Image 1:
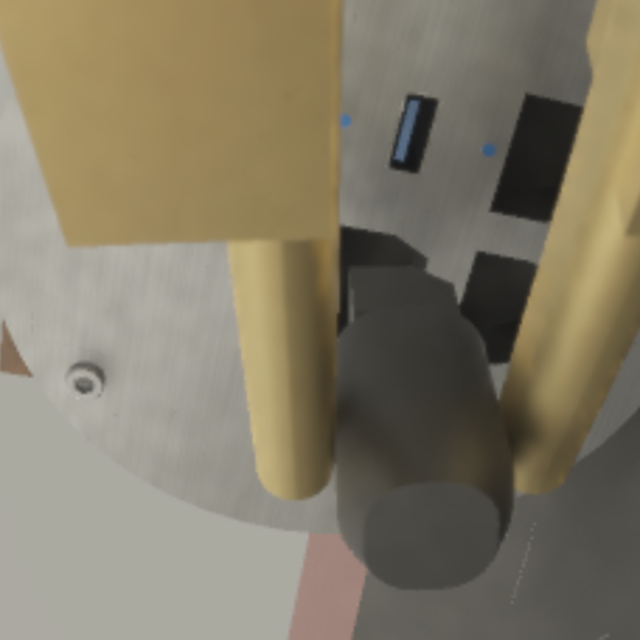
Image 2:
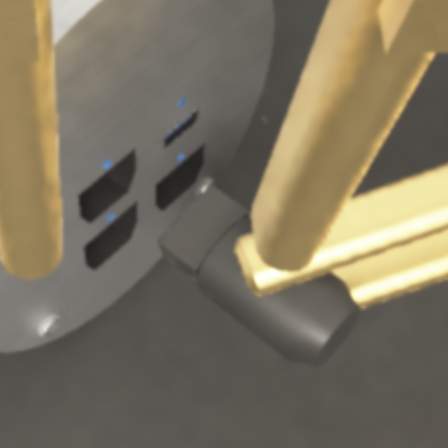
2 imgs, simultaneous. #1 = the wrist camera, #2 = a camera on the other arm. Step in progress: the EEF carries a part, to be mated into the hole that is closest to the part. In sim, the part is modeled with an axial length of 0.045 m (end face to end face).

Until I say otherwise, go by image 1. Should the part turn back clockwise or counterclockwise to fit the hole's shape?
clockwise
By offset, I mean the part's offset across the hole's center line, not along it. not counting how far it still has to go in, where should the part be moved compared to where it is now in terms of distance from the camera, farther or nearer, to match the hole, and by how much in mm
farther, 5.3 mm
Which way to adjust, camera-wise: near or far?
Far.
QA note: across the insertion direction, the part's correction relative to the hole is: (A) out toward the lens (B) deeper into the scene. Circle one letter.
B
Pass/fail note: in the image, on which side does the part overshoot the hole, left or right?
Right
